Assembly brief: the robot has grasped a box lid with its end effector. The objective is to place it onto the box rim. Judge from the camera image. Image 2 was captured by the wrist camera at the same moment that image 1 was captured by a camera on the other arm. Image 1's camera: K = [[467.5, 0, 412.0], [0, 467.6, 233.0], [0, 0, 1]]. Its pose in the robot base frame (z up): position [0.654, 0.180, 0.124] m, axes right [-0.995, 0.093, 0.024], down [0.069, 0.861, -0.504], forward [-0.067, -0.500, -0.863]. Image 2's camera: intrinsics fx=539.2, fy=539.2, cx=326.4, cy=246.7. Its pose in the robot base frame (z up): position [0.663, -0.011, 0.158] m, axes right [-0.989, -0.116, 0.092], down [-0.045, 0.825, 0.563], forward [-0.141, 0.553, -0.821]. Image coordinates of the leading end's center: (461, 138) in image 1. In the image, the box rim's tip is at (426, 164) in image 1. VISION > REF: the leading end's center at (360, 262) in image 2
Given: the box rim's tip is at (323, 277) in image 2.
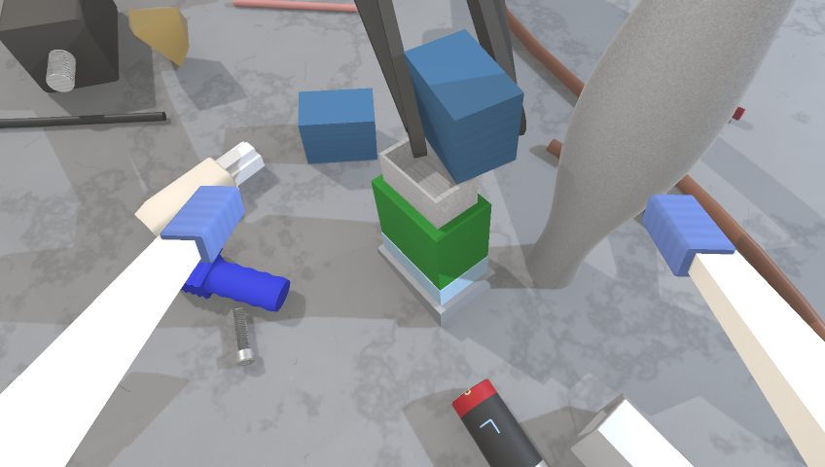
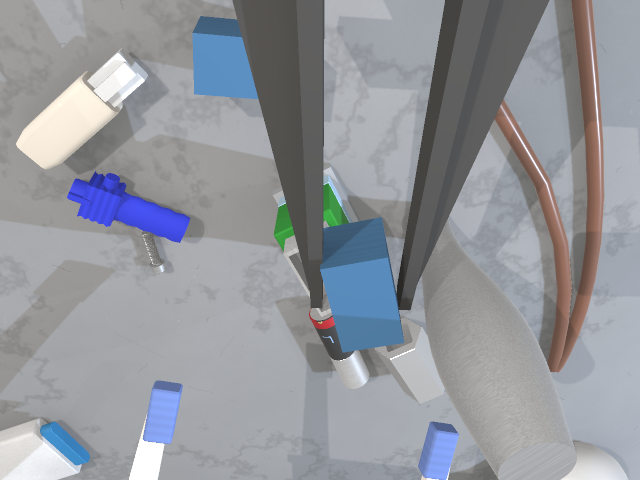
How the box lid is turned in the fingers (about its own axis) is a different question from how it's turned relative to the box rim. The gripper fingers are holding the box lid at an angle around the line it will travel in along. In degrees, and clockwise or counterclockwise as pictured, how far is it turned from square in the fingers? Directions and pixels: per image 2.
13 degrees, counterclockwise
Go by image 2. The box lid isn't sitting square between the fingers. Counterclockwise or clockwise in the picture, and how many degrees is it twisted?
Counterclockwise, 13°
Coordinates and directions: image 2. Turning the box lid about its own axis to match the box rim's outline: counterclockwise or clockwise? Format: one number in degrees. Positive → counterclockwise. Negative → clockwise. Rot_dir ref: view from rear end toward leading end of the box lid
14
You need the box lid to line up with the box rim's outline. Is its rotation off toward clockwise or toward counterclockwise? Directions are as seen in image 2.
It's off toward clockwise.
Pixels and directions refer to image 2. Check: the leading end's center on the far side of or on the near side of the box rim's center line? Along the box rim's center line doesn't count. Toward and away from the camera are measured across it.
near side
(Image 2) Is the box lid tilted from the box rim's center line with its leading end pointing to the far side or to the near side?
near side
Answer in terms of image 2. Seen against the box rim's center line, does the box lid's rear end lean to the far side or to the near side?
far side
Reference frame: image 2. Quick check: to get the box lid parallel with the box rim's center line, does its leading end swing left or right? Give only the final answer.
left
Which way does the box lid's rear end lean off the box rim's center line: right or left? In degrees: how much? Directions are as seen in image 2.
2° left
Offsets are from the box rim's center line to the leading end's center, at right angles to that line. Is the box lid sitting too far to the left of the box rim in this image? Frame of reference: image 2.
No
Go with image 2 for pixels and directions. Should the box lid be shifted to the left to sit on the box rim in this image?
Yes
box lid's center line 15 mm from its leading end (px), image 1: (460, 99)
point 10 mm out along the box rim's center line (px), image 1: (424, 137)
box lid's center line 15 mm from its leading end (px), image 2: (362, 289)
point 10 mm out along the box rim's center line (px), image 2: (323, 292)
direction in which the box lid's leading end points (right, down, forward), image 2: [0.02, -0.50, 0.86]
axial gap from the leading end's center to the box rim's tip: 2 mm
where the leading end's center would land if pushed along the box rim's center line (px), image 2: (360, 260)
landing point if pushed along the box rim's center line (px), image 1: (461, 143)
